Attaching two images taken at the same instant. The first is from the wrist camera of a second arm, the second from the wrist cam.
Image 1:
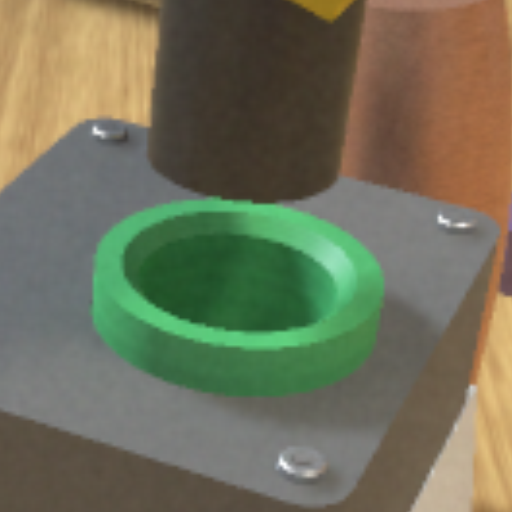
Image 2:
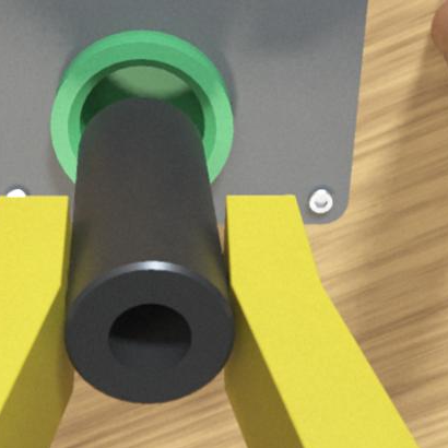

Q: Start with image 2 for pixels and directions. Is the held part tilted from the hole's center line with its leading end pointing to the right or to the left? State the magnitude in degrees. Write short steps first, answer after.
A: Leading end at (141, 156)
50 mm back along its center line: (149, 322)
If it were straight, that would be at (132, 322)
The difference has a component of 16.3 px to the right
At about 8.0 px/mm, that's 16.3 / 8.0 = 2.0 mm
Its tail end leans asin(2.0 / 50) = 2° that way, so its leading end points to the left
=> Left, 2 deg
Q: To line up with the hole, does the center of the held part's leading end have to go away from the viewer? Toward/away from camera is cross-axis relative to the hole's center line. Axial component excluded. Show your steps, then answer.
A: Image 2: leading end at (141, 156), hole at (142, 130)
Image 1: leading end at (243, 159), hole at (239, 268)
Let g be the gap along the axis, d the offset away from image 2's camera, and s the offset to the right in image 2
s ≈ 0.1 mm
In image 2 it looks 4.3 mm out along the axis: 0.39 g + 0.92 d = 4.3
In image 1 it looks 11.8 mm out along the axis: 0.86 g - 0.18 d + 0.47 s = 11.8
Solving: g = 13.5 mm, d = -1.0 mm
=> Yes
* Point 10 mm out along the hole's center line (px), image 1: (248, 190)
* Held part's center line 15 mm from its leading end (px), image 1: (259, 29)
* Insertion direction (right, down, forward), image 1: [-0.05, 0.84, 0.53]
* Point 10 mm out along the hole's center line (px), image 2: (141, 153)
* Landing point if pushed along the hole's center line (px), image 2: (142, 125)
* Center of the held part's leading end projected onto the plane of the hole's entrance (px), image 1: (231, 265)
